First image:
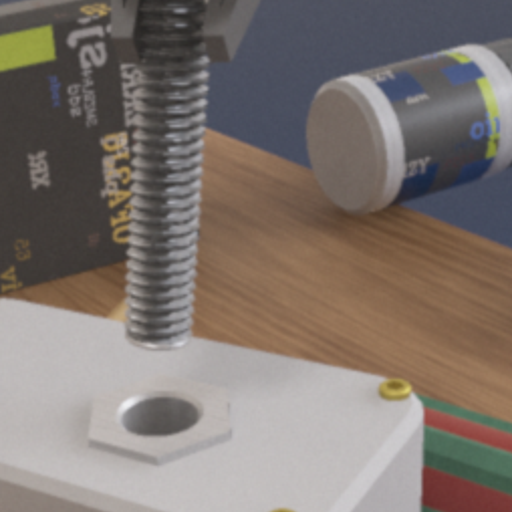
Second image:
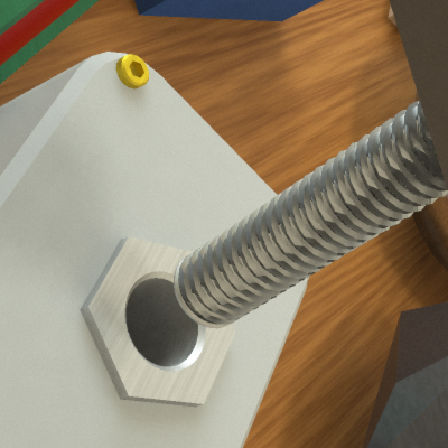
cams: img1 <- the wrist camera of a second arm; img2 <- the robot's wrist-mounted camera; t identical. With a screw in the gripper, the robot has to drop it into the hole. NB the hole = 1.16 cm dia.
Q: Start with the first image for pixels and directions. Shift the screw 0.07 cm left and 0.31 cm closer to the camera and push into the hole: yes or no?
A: No. Swing the screw's rear end 8° left and 5° closer to the camera, pivoting on its tip. Then make that move, and push it straight in.
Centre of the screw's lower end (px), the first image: [157, 338]
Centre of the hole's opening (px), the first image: [159, 413]
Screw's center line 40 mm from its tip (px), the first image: [173, 55]
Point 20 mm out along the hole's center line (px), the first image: [148, 290]
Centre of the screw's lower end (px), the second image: [205, 292]
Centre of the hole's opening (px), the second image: [166, 320]
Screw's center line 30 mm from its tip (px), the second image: [375, 183]
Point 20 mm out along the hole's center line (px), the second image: [280, 280]
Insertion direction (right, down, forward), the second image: [-0.82, 0.30, 0.49]
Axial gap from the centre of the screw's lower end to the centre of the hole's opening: 1.07 cm
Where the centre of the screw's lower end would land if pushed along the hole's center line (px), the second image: [146, 313]
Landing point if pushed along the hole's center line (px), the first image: [163, 401]
